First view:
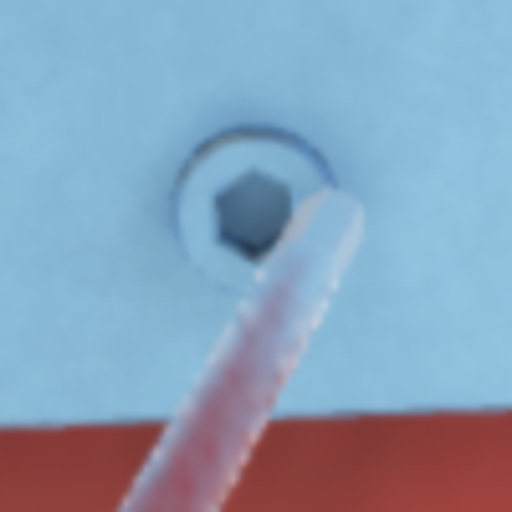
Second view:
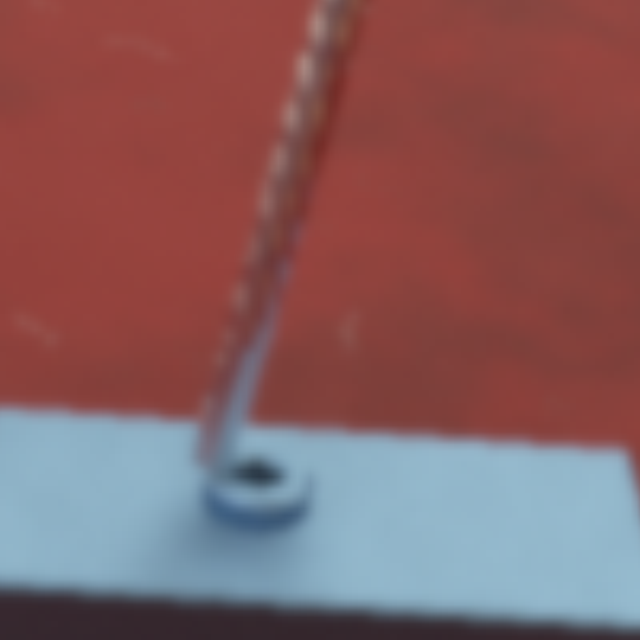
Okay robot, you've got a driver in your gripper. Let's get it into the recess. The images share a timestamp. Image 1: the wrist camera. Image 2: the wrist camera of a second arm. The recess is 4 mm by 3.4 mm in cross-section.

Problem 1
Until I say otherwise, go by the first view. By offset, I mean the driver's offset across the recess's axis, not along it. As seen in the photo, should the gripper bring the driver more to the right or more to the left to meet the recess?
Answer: It should bring it more to the left.
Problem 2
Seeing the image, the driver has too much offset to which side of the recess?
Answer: The right
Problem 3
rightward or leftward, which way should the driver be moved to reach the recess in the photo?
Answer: leftward
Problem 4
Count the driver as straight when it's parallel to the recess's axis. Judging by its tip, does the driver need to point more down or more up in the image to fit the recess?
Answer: down
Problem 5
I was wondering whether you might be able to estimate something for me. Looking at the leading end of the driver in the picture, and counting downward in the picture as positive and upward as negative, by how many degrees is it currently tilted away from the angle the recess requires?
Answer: -7°
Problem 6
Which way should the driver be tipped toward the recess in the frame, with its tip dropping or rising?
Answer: dropping
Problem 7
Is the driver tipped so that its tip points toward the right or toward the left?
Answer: Its tip points toward the right.
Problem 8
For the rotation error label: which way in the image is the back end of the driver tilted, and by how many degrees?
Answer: Left, 9°
